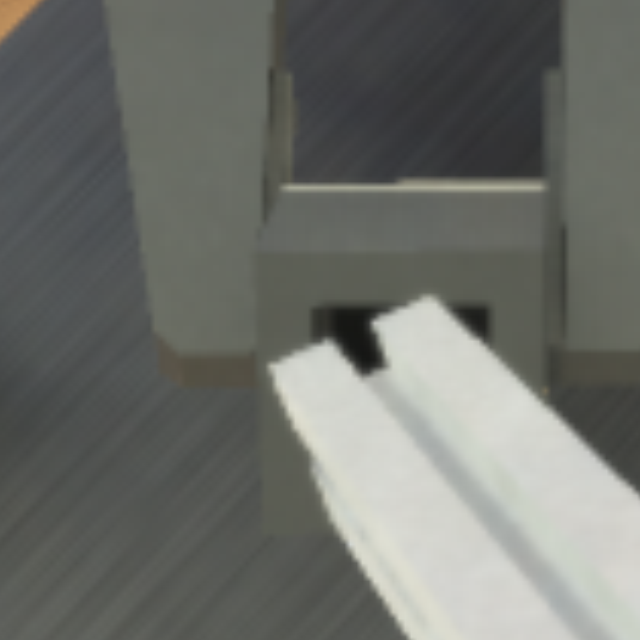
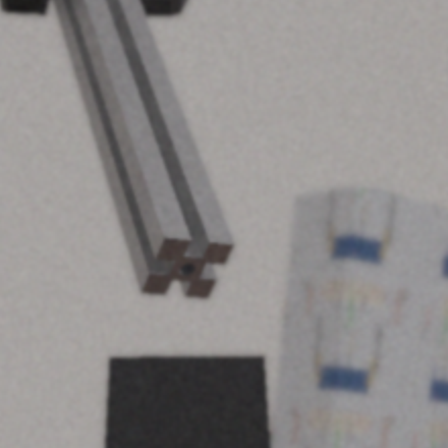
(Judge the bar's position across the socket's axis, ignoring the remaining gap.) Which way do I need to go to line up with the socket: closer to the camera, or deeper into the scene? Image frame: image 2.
Deeper into the scene.
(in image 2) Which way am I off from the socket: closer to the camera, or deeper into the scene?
Closer to the camera.
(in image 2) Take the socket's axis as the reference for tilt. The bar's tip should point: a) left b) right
a
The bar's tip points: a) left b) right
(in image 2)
b
